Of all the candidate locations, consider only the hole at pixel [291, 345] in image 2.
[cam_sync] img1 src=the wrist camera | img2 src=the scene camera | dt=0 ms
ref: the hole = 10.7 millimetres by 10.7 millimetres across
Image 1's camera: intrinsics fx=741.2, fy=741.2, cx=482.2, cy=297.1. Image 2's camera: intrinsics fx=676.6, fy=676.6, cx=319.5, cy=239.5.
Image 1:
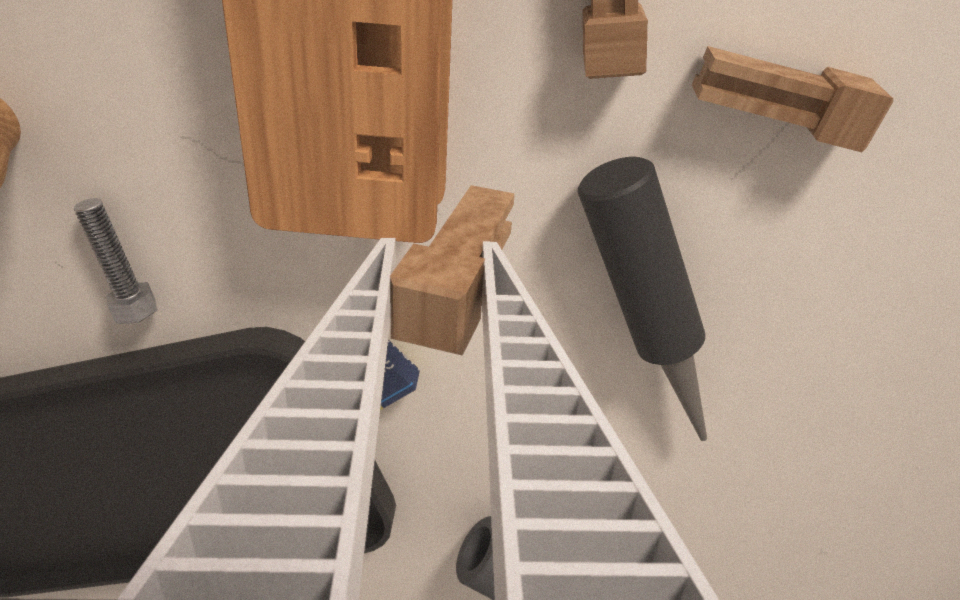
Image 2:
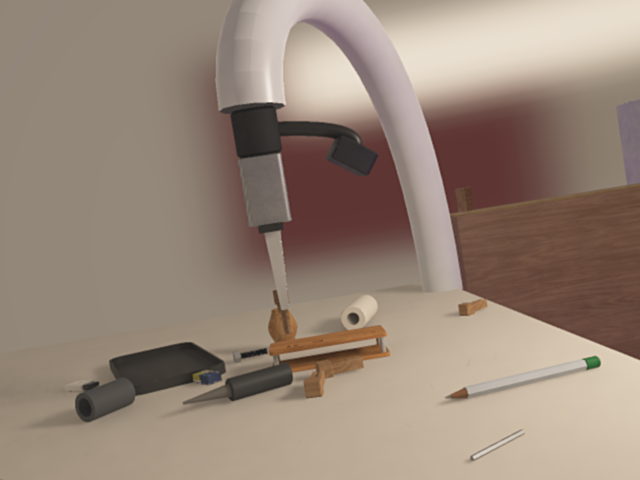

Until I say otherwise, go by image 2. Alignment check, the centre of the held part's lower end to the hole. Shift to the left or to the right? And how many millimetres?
Right, 2.6 mm
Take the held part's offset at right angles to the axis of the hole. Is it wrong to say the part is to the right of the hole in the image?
Yes
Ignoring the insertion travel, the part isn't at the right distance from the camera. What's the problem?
It's too close to the camera.
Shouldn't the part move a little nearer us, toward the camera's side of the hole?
No
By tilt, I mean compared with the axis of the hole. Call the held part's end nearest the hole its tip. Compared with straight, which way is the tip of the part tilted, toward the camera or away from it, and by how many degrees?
Toward the camera, 12°
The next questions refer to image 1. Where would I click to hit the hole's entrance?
(379, 158)
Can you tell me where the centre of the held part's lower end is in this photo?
(491, 209)
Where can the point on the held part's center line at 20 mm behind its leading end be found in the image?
(464, 254)
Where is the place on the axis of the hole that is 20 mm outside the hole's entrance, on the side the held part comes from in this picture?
(362, 197)
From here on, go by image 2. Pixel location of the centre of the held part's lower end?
(287, 334)
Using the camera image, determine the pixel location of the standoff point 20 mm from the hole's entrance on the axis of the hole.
(288, 326)
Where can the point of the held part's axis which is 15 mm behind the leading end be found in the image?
(284, 318)
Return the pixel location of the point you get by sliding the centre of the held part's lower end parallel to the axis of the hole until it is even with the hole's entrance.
(290, 351)
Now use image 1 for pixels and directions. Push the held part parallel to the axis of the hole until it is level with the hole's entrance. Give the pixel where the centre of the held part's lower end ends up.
(495, 175)
